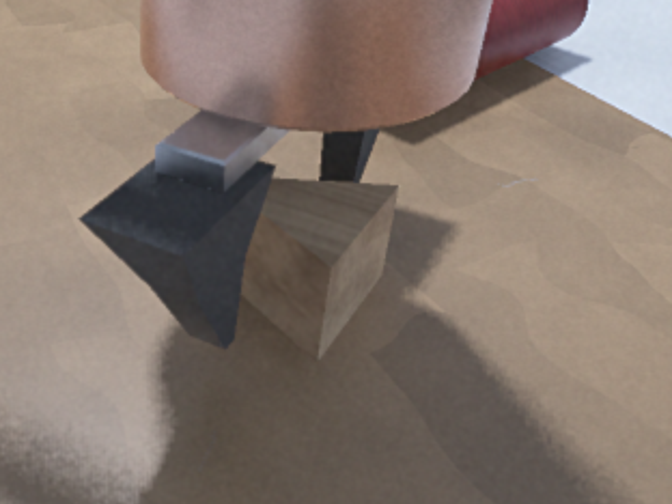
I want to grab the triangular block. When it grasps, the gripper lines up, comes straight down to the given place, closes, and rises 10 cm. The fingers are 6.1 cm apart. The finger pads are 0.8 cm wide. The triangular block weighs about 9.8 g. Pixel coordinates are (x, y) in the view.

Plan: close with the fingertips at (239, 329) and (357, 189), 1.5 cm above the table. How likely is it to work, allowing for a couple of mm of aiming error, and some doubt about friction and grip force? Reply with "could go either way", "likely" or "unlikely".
could go either way
